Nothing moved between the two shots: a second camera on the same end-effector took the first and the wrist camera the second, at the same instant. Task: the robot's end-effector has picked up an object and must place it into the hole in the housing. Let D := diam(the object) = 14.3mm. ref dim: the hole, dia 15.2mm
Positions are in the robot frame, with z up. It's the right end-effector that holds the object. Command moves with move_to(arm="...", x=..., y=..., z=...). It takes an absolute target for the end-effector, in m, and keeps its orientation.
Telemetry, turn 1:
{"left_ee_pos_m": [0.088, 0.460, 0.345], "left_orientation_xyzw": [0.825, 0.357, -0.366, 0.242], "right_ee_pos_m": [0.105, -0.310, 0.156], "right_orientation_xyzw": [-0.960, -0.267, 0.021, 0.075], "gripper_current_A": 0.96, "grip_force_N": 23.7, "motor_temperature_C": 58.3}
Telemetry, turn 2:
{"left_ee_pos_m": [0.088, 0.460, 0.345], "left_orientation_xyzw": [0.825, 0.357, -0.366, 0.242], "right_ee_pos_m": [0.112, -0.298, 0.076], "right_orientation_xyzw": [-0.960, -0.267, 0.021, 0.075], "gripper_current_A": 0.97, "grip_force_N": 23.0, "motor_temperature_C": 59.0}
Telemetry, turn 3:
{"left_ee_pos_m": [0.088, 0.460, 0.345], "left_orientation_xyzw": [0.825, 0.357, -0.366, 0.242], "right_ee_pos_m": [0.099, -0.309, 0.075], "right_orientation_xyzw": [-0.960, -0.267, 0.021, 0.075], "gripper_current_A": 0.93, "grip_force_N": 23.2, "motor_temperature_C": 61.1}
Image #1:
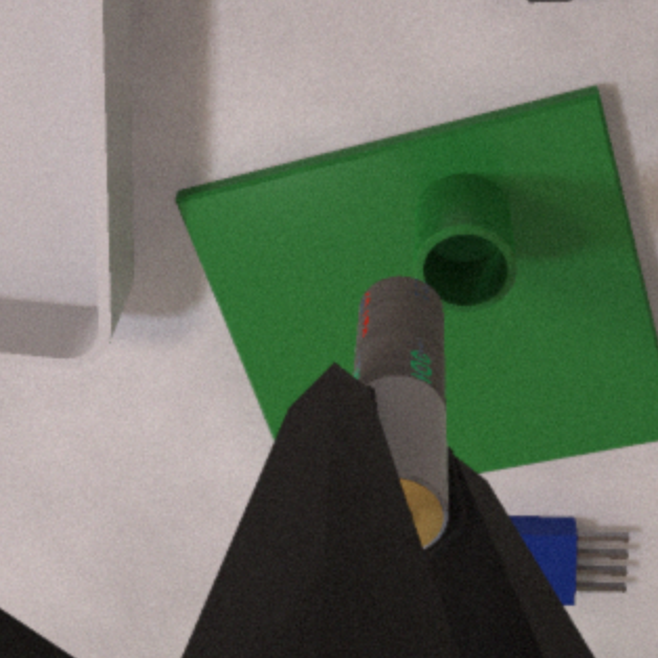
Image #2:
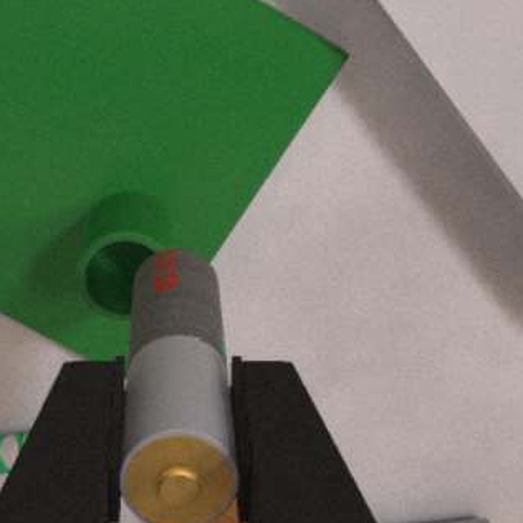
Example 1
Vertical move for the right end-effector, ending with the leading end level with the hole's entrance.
move_to(arm="right", x=0.099, y=-0.309, z=0.059)
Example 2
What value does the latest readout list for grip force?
23.2 N
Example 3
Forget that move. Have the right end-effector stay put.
move_to(arm="right", x=0.099, y=-0.309, z=0.075)
